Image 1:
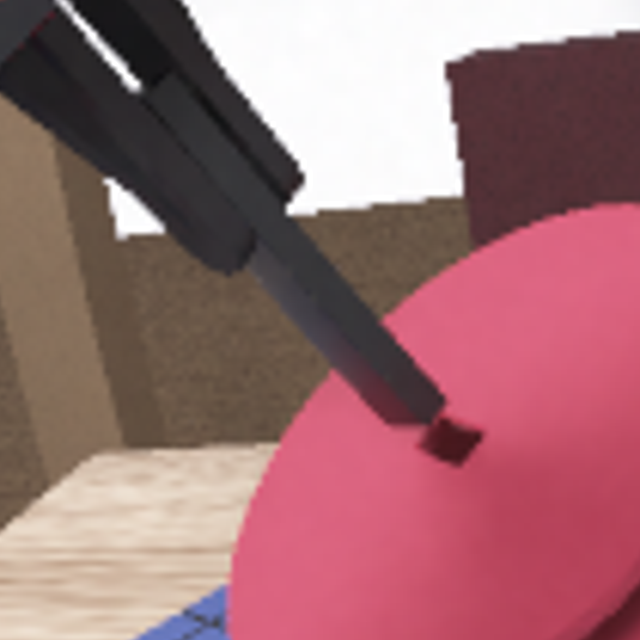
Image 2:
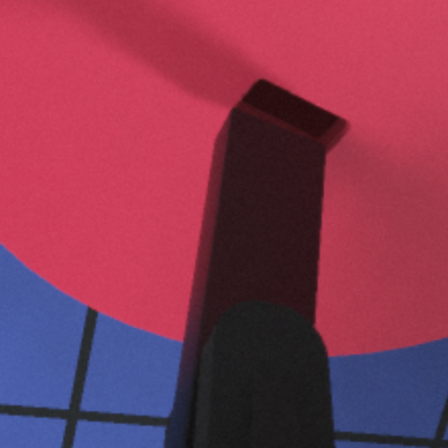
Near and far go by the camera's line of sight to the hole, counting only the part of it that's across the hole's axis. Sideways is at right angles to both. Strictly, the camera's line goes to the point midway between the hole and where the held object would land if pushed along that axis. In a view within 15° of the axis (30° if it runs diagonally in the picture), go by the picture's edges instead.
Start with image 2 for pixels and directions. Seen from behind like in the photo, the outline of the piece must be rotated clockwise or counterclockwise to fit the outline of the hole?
clockwise

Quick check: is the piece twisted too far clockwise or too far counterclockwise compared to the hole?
counterclockwise

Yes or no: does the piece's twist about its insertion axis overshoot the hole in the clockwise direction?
No

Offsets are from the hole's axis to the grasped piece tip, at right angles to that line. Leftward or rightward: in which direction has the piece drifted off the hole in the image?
Leftward

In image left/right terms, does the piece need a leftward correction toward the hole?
No

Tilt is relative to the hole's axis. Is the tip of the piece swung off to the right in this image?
Yes.

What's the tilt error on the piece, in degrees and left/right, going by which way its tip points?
4° right

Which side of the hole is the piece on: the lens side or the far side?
the lens side

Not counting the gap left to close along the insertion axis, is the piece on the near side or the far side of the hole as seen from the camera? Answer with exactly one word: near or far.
near

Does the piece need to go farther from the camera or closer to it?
Farther from the camera, by 1.2 mm.

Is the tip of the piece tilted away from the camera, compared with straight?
Yes

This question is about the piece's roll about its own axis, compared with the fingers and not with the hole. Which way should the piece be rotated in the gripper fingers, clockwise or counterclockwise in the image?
Counterclockwise
